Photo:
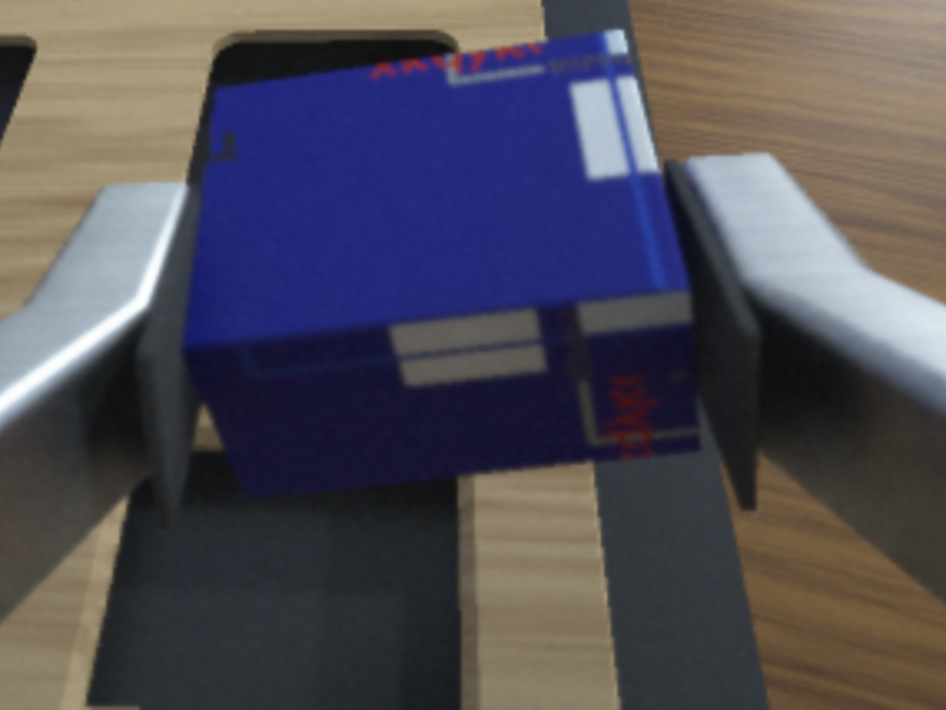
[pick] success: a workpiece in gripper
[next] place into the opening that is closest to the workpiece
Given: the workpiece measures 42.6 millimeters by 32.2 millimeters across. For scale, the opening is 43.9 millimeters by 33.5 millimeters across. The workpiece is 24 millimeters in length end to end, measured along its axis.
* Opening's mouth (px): (282, 563)
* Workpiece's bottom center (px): (458, 331)
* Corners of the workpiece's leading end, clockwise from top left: (267, 235), (638, 186), (701, 453), (247, 501)
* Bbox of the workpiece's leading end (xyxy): [247, 186, 701, 501]
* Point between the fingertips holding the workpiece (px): (437, 243)
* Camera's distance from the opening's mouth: 17.8 cm
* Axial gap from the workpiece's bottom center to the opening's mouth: 45.3 mm
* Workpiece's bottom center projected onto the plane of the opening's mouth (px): (462, 567)
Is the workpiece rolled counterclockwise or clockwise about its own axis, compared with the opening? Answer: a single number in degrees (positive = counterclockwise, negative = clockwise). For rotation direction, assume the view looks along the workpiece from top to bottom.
3
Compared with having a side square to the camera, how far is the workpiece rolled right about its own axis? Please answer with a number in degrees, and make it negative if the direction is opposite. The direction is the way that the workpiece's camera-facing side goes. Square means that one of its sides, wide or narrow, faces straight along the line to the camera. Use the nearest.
-8
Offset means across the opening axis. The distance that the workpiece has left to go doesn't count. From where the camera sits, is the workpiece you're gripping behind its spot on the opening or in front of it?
In front
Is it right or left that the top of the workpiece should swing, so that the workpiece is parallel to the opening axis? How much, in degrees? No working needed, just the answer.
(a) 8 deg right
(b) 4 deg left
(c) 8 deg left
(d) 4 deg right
a
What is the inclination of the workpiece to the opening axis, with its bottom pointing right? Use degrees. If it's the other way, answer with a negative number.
8
